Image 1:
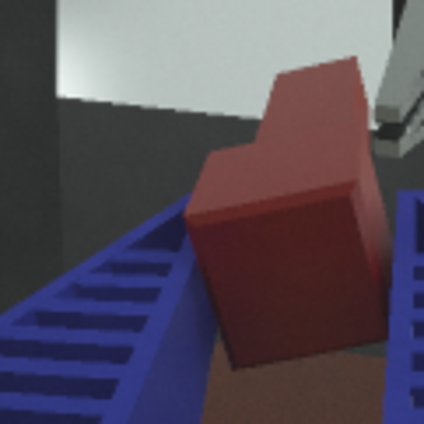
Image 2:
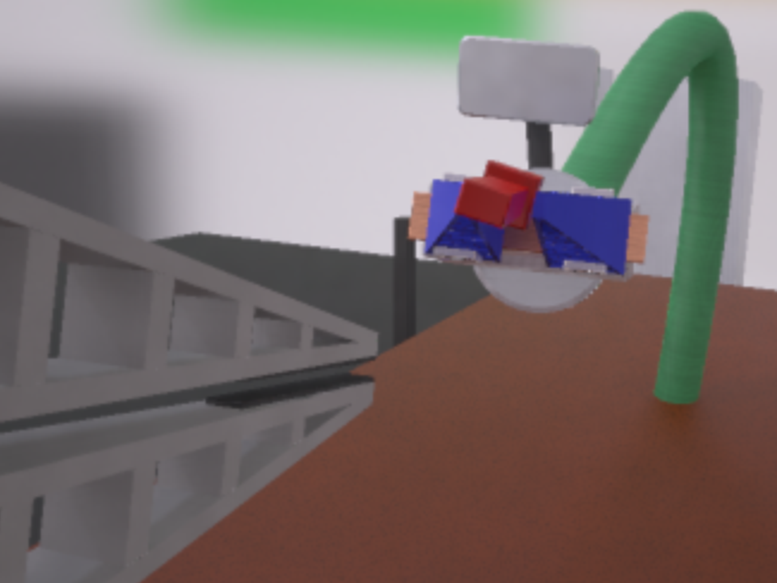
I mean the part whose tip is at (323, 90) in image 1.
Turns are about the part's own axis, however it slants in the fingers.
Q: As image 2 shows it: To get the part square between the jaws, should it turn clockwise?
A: no
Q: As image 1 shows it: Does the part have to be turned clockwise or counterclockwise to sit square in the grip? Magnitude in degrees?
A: clockwise, 12°
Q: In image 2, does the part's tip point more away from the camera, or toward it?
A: toward
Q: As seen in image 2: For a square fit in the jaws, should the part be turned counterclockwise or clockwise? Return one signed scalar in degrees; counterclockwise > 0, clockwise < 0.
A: 12
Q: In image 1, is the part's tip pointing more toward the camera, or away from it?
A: away
